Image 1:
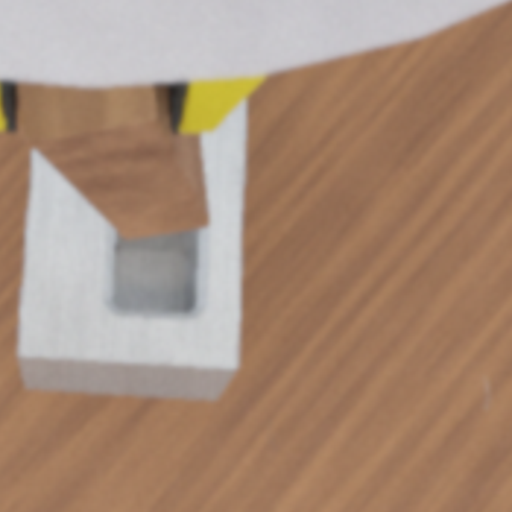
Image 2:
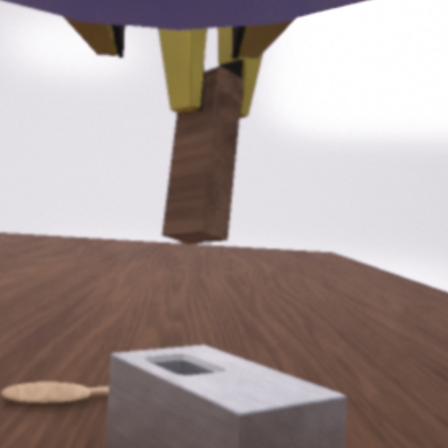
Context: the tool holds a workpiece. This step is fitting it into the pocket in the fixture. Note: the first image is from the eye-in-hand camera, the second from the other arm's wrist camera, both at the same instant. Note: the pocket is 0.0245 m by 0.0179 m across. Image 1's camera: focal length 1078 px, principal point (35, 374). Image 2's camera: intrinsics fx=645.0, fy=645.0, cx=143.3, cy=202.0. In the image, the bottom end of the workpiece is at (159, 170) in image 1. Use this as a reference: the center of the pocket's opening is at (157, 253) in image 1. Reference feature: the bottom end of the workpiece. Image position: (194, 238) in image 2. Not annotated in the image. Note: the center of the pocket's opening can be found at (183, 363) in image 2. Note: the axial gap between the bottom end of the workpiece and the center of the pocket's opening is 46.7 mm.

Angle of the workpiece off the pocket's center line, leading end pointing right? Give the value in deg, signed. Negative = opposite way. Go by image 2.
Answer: -3

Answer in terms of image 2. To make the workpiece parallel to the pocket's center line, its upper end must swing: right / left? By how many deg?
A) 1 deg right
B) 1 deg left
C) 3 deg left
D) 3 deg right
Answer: C

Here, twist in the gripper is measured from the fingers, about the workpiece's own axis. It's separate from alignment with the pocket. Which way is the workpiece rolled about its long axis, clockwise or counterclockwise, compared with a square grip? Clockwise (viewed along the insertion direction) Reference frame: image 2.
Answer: Counterclockwise

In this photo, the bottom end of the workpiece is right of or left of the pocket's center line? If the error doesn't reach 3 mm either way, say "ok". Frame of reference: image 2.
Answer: ok

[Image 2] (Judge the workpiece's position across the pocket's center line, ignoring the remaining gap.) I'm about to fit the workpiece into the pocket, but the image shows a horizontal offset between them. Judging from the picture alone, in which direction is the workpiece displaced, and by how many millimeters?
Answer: Right, 1.5 mm.

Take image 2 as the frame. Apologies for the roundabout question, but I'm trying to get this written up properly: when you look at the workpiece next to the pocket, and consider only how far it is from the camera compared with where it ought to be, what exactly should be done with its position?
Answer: Move it closer to the camera

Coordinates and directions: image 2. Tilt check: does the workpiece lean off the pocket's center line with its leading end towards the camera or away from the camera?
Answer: Towards

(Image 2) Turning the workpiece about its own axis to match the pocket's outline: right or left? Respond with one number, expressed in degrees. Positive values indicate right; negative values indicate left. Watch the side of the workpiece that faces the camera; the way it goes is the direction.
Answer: -8

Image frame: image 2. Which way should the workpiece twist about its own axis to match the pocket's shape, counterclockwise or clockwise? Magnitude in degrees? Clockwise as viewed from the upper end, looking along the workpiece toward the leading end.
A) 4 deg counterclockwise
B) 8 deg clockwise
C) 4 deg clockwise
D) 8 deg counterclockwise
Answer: B
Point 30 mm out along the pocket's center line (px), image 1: (168, 201)
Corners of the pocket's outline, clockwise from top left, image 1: (117, 196), (201, 201), (197, 311), (111, 307)
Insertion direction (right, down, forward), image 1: [0.04, 0.21, 0.98]
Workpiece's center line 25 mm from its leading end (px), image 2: (201, 175)
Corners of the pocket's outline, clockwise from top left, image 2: (145, 358), (183, 354), (223, 369), (182, 374)
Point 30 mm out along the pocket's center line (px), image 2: (187, 283)
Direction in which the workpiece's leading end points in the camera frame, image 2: [-0.13, 0.96, -0.25]
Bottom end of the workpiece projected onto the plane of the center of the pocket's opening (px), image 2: (187, 362)
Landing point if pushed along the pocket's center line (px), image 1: (143, 258)

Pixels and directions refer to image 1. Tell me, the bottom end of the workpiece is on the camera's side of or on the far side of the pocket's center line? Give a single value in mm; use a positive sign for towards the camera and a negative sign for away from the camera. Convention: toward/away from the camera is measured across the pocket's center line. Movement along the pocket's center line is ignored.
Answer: 1.5
